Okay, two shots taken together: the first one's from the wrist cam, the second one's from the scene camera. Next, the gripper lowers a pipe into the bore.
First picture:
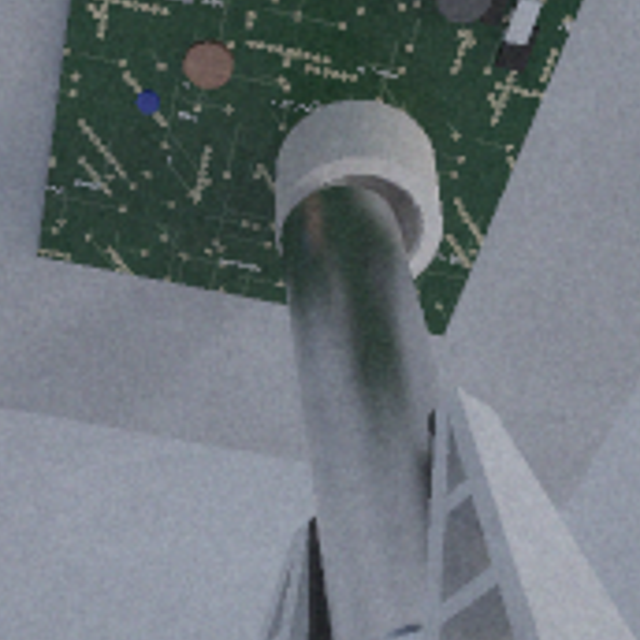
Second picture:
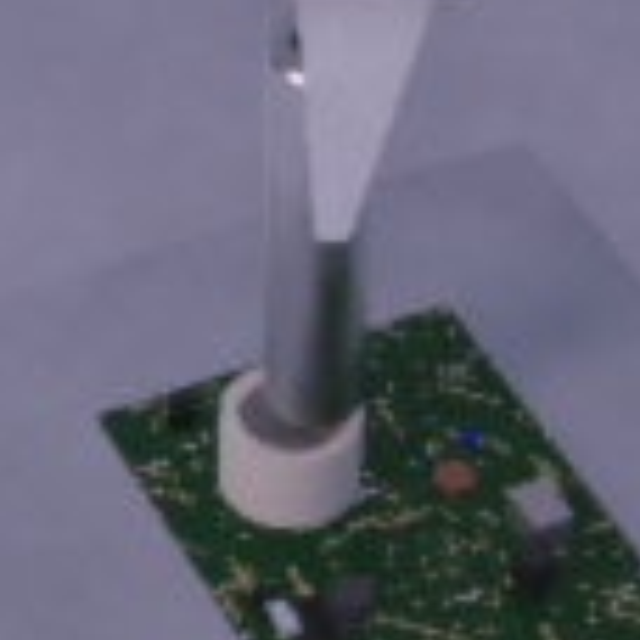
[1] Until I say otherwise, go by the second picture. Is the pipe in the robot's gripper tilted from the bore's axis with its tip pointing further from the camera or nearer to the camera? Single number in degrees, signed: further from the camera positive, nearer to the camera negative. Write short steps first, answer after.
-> Tip at (314, 389)
30 mm back along its center line: (316, 267)
If it were straight, that would be at (322, 253)
The difference has a component of 12.9 px nearer to the camera
At about 4.22 px/mm, that's 12.9 / 4.22 = 3.1 mm
Its tail end leans asin(3.1 / 30) = 6° that way, so its tip points further from the camera
Answer: 6
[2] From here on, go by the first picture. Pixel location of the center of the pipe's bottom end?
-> (339, 238)
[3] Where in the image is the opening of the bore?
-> (358, 230)
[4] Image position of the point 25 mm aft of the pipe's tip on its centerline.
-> (360, 344)
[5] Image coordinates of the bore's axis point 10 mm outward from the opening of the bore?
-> (360, 272)
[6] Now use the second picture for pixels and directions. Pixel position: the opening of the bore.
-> (292, 411)
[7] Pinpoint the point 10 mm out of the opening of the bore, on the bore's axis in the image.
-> (294, 368)
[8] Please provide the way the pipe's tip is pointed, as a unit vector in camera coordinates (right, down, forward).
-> [-0.03, 0.59, 0.81]
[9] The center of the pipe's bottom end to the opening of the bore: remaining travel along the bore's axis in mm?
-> 4.9 mm
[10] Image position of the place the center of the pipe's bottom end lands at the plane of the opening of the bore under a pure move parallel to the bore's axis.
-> (313, 411)
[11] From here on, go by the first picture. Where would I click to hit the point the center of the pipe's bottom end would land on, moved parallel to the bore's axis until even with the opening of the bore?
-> (339, 218)
